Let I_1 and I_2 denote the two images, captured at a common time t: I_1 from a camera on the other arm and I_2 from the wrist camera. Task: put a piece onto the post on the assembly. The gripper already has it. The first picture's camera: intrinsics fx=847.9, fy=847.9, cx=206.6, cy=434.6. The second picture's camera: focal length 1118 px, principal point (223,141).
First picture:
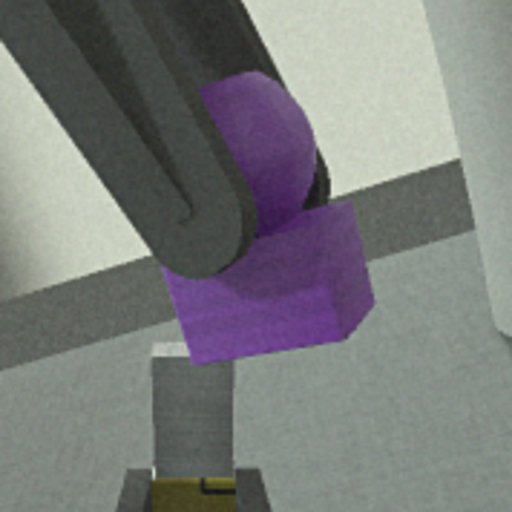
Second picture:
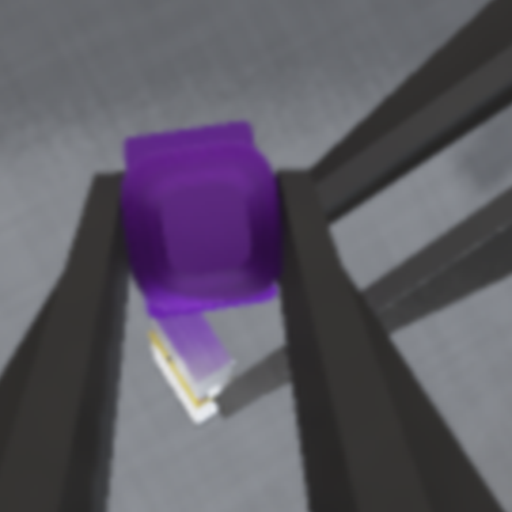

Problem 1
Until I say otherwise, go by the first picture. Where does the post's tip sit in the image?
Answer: (192,349)
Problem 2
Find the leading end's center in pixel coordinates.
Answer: (284,335)
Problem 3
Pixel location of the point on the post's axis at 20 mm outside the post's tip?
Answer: (191,228)
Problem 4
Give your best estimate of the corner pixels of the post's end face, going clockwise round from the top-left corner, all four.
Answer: (152,343), (232,342), (234,357), (151,357)
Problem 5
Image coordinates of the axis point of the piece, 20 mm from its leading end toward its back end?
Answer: (249,204)
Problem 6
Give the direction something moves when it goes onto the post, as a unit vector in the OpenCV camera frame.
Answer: [0.00, 0.89, 0.46]
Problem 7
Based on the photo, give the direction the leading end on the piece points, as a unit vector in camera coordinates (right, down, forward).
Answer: [0.28, 0.90, 0.32]
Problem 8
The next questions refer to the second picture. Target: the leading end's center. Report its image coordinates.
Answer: (195,213)
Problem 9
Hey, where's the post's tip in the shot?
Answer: (190,334)
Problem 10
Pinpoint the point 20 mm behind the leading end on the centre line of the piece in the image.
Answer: (200,221)
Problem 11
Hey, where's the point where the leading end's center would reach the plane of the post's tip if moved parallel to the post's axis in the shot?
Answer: (195,223)
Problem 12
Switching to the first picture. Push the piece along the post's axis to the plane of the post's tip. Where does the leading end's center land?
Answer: (283,373)
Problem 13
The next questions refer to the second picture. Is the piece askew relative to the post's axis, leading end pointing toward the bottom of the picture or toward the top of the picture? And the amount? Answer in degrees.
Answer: 18° up
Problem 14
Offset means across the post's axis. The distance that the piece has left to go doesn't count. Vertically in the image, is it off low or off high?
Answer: High
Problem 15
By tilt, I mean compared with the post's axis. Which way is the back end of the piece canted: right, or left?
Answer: It's canted right.
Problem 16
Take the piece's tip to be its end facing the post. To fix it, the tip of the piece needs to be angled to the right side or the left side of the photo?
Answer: It needs to be angled to the right side.
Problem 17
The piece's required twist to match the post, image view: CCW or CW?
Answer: CCW
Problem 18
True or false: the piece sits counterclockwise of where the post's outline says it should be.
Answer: False.
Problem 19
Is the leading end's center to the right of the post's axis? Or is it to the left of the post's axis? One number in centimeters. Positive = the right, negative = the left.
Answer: 0.07
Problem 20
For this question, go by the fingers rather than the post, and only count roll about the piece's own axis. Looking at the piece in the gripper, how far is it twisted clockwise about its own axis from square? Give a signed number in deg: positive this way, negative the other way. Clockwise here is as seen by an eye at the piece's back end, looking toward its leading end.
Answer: -7
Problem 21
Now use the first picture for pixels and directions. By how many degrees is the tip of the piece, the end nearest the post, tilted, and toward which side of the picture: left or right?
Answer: 17° to the right
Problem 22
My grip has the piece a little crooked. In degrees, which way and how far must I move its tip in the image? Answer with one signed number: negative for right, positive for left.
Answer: 17°
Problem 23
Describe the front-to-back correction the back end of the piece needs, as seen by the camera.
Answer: Leaning toward the camera
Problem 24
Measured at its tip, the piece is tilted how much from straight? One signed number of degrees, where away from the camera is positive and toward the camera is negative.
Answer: -7°
